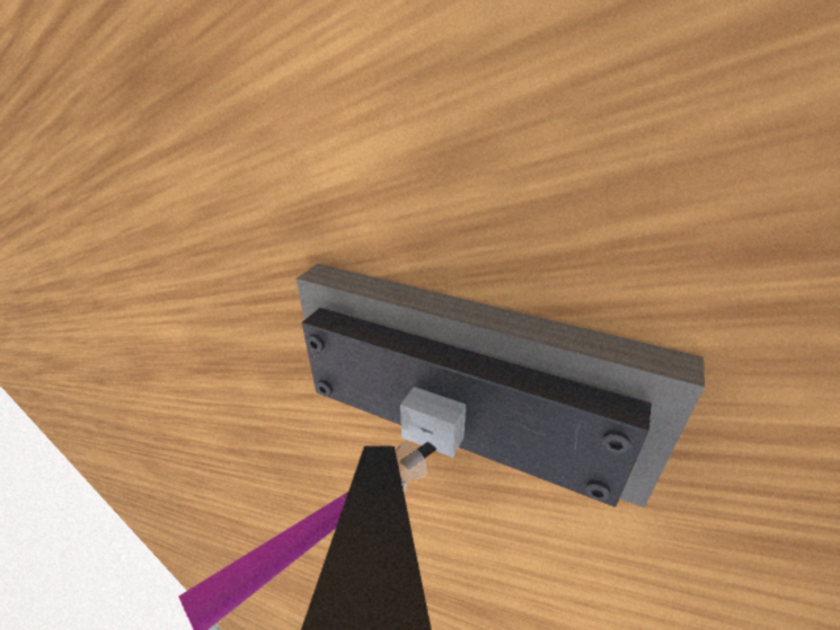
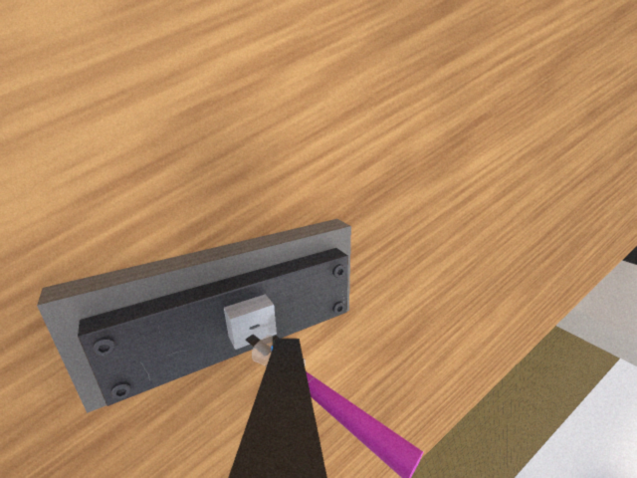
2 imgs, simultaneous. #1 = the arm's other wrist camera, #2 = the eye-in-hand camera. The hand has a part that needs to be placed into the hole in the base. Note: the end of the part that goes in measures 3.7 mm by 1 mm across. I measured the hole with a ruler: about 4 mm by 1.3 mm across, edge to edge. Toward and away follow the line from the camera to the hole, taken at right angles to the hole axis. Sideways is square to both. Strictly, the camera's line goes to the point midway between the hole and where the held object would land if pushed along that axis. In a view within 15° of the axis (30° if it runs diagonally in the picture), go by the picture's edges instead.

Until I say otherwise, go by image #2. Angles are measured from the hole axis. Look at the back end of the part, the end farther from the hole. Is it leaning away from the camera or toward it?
Away

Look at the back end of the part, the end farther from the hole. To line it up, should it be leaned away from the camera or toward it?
Toward it

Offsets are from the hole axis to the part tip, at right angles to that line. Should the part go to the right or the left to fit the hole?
It should go to the right.

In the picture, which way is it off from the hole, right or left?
left

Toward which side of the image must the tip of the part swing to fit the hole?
Right

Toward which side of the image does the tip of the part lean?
Left

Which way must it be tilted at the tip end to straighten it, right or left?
right
